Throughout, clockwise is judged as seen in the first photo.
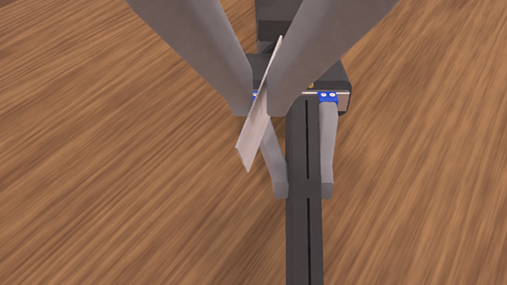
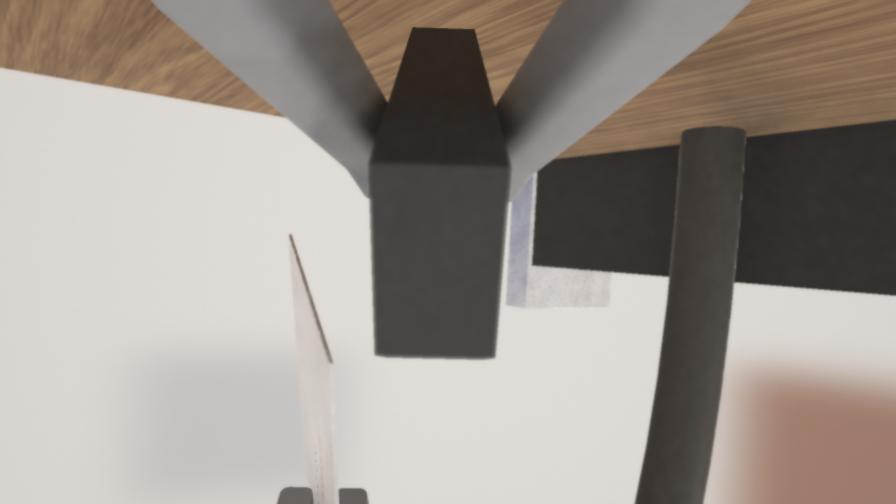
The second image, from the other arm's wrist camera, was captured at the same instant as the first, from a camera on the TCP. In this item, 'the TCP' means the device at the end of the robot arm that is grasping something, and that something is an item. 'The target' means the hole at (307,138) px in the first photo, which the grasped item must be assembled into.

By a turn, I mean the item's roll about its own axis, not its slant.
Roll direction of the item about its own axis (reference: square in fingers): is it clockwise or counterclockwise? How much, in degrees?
clockwise, 20 degrees
